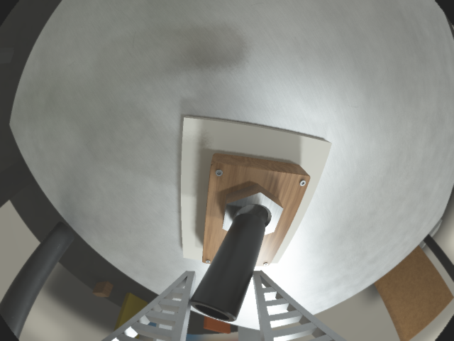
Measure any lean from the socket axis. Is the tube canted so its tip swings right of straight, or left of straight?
Right

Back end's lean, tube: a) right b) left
b

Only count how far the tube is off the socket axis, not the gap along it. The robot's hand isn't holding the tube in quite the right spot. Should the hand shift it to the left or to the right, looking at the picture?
It should shift it to the right.

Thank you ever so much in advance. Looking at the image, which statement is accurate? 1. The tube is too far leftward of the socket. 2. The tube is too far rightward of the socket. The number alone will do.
1
